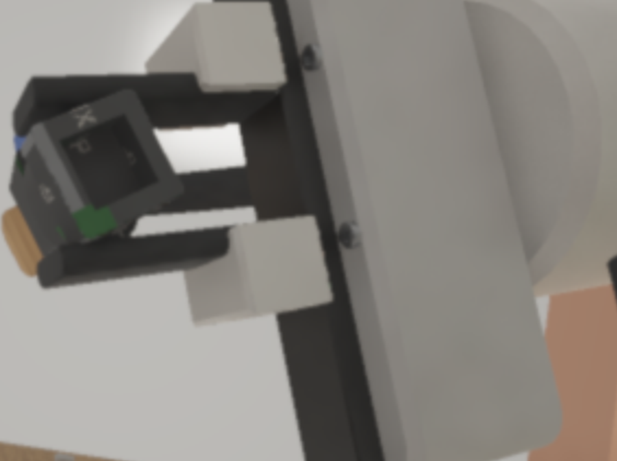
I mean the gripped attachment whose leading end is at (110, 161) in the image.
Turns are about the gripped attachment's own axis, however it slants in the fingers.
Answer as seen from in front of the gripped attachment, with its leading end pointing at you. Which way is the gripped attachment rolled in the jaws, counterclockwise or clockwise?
Counterclockwise
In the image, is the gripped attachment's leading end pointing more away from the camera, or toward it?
Toward
